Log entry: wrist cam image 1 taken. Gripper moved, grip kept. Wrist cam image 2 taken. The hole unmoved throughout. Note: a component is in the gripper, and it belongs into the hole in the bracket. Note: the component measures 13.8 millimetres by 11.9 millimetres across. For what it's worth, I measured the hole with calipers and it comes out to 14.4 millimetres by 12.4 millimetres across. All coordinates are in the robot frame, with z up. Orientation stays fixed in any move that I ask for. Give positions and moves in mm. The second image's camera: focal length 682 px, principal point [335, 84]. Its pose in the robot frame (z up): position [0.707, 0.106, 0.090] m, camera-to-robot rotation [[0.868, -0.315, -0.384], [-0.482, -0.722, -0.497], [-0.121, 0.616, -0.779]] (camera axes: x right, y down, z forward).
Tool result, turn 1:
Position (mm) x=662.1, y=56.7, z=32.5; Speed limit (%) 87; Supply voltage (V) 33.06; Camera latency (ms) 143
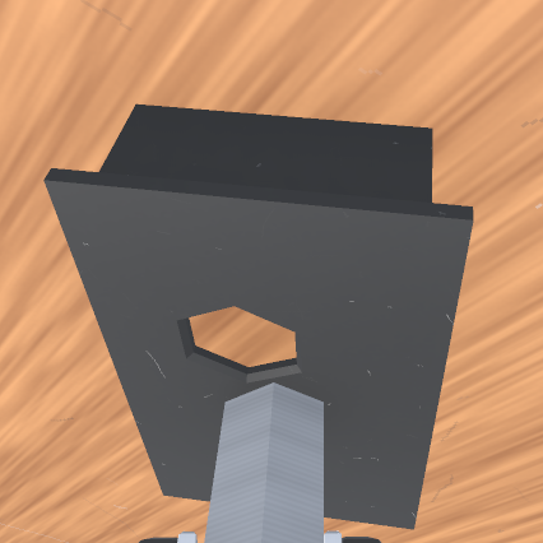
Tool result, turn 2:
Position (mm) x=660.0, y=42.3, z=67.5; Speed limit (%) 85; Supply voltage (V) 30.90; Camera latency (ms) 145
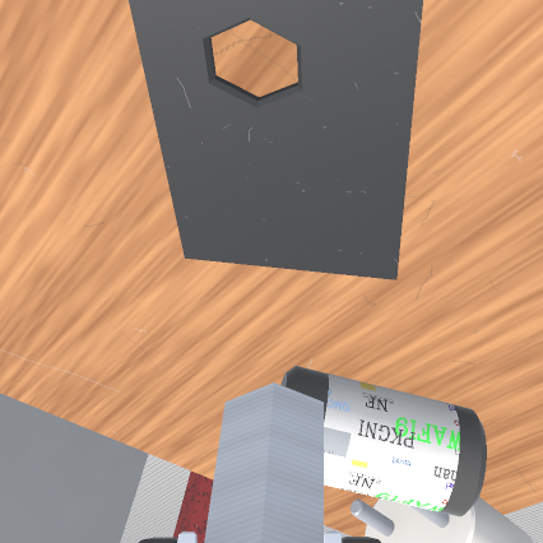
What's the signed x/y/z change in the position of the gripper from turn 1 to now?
x=-2.1, y=-14.4, z=35.0
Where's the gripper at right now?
x=660.0, y=42.3, z=67.5
